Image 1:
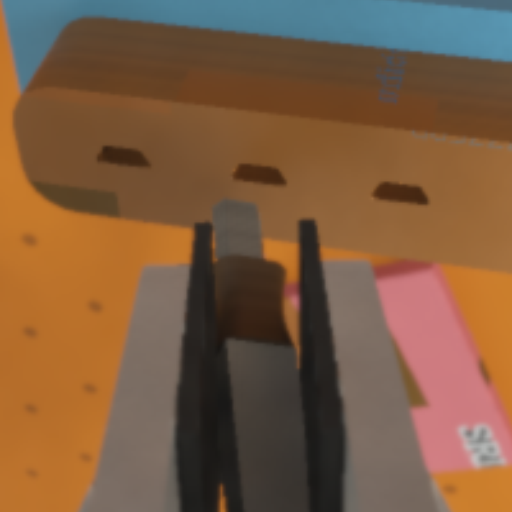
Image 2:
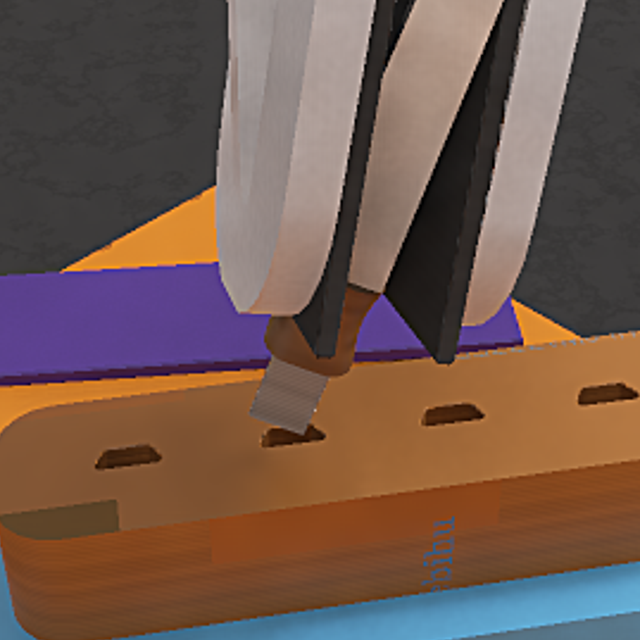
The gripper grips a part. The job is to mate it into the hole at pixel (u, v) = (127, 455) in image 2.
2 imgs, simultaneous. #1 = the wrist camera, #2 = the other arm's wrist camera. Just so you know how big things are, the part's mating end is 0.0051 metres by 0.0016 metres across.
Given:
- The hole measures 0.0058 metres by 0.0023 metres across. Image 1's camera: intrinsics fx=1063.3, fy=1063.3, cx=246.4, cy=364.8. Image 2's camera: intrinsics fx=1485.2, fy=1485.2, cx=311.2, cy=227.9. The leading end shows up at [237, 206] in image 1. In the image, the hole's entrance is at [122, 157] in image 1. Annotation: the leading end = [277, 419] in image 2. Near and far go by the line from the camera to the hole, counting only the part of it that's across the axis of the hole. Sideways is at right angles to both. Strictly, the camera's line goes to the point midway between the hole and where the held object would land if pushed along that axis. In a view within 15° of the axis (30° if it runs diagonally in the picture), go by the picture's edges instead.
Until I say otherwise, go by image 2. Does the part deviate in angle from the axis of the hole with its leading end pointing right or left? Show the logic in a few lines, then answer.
Leading end at [277, 419]
30 mm back along its center line: [391, 153]
If it were straight, that would be at [266, 125]
The difference has a component of 120.5 px right
At about 13.41 px/mm, that's 120.5 / 13.41 = 9.0 mm
Its rear end leans asin(9.0 / 30) = 17° that way, so its leading end points left
Final answer: left

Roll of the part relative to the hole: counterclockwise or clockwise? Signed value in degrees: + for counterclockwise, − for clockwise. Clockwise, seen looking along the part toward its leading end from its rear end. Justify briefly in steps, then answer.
Across its leading end, its midline runs from [249, 409] to [304, 429]
Matched to the hole, that would run from [249, 417] to [304, 421]
So it's rolled about 20° clockwise
Final answer: -20

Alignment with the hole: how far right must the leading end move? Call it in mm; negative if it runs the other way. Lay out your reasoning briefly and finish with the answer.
Leading end at [277, 419], hole at [127, 455]
Gap along the axis ≈ 3.5 mm
Pushed straight in, it lands at [278, 448]
Its miss has a component of 151.0 px right
Scale that way ≈ 11.46 px/mm
Offset = 151.0 / 11.46 = 13.2 mm
Final answer: -13.2

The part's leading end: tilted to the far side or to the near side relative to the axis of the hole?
far side
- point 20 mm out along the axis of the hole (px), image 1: [58, 289]
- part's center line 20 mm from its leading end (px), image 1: [253, 367]
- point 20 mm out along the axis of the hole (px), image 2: [105, 276]
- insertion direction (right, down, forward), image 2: [0.01, 0.80, 0.59]
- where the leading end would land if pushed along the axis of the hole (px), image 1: [245, 184]

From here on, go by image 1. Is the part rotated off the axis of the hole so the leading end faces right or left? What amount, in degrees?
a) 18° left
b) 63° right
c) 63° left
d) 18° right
a

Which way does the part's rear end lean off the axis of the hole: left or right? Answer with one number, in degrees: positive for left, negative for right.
-18
